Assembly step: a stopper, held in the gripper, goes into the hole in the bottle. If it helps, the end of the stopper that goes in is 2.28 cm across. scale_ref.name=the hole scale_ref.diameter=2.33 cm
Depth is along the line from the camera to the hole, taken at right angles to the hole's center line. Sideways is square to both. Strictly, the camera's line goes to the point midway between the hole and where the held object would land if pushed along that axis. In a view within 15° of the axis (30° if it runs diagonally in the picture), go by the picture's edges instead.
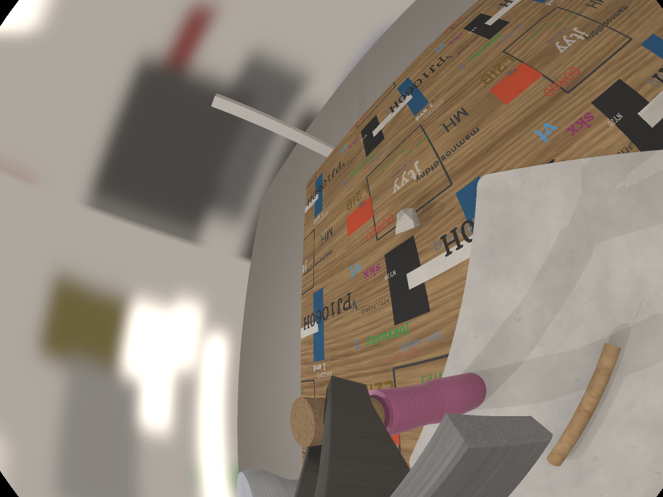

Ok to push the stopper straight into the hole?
Yes. It's lined up and straight, so slide it straight in.
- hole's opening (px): [374, 414]
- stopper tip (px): [371, 415]
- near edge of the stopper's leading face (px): [384, 412]
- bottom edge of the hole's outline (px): [377, 434]
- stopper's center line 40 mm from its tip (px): [303, 422]
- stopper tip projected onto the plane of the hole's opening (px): [374, 414]
